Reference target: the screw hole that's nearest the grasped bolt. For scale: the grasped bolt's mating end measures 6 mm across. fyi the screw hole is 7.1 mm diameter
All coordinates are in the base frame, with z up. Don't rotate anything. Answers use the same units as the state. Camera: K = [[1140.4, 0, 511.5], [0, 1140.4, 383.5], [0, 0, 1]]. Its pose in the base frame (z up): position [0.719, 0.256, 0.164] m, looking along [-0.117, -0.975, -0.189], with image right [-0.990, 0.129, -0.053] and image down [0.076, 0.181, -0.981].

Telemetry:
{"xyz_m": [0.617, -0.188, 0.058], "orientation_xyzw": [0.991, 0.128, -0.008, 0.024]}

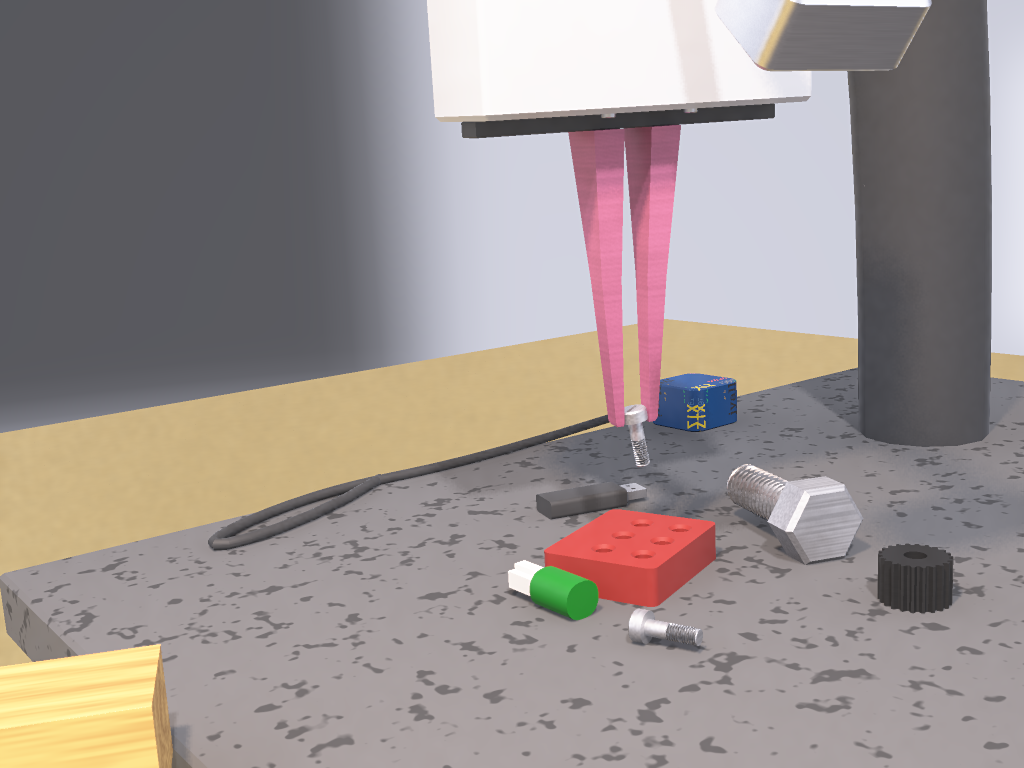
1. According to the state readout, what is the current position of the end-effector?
[0.617, -0.188, 0.058]

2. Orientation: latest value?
[0.991, 0.128, -0.008, 0.024]
